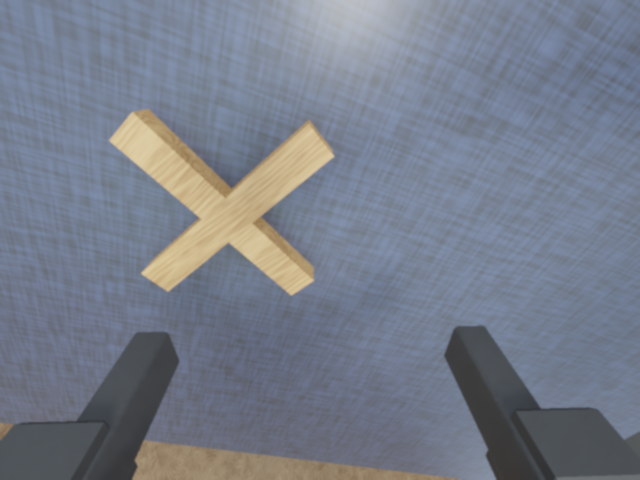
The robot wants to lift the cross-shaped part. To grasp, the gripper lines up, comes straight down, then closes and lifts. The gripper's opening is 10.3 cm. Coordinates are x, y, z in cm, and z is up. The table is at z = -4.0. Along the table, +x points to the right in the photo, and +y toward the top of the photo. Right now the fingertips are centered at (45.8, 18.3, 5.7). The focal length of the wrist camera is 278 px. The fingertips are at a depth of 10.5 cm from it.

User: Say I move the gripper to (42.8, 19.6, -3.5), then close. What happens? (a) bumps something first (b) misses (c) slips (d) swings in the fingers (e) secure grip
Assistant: e

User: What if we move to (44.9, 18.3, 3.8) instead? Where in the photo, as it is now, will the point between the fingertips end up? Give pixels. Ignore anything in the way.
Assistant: (293, 309)

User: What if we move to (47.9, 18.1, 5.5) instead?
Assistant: (368, 341)

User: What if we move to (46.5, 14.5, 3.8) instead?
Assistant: (327, 361)

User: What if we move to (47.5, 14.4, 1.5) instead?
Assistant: (343, 326)
